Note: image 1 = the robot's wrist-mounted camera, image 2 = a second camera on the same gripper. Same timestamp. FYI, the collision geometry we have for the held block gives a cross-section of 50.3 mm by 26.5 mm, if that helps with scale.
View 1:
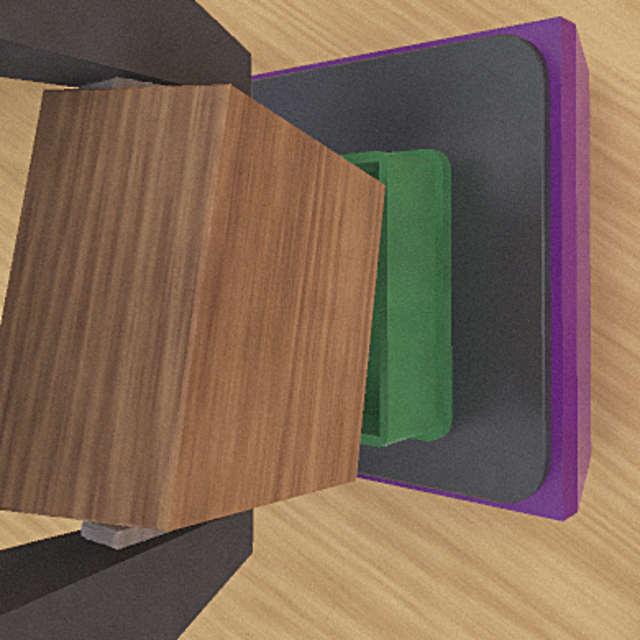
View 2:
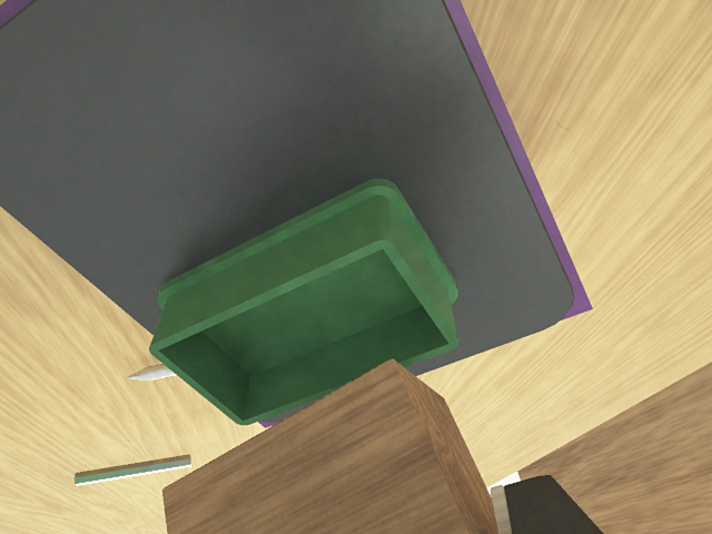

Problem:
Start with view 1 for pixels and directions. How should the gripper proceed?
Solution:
Tilt the held block's back end 8° toward the bottom of the picture and 20° further from the camera, pivoting on its leading end. Move the held block 5 mm toward the top of the picture and 9 mm further from the camera. Then slide it straight in.
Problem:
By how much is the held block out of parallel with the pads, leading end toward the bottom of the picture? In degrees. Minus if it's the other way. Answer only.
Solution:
10
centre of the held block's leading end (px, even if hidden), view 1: [302, 324]
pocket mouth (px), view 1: [326, 296]
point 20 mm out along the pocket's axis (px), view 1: [241, 303]
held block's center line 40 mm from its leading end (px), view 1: [140, 298]
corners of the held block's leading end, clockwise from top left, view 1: [254, 187], [383, 188], [355, 477], [218, 463]
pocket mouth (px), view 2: [302, 347]
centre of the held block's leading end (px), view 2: [309, 439]
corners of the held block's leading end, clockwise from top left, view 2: [165, 487], [390, 358], [440, 396], [247, 501]
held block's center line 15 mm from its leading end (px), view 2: [332, 517]
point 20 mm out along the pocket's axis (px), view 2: [295, 432]
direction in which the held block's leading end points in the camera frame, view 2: [-0.32, -0.74, 0.59]
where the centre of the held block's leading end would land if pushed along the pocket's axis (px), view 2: [312, 379]
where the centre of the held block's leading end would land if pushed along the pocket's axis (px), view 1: [362, 317]
